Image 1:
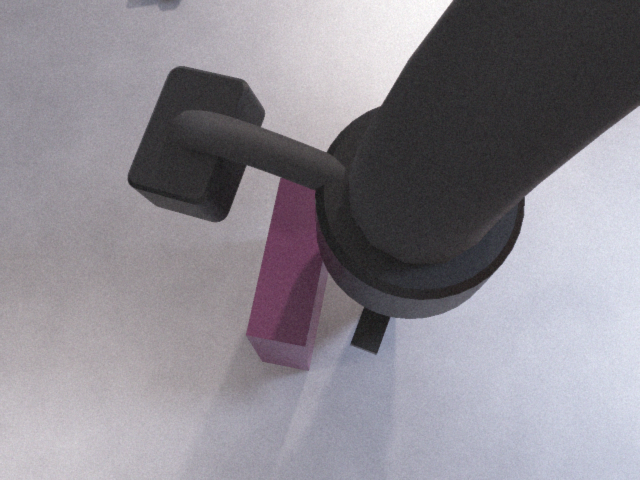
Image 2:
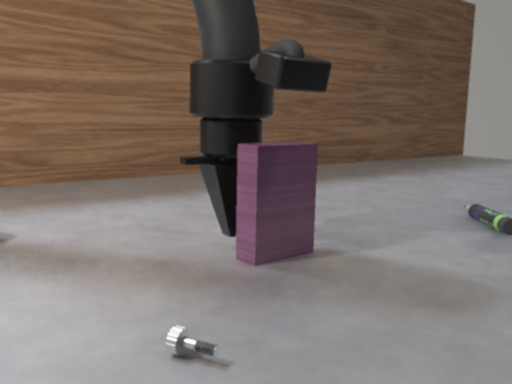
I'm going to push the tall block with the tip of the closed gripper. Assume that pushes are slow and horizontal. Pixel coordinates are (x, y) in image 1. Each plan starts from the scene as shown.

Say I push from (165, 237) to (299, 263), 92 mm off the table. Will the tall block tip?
Yes.

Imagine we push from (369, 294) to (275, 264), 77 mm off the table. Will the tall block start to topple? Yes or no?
Yes

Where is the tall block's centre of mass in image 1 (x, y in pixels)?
(296, 283)
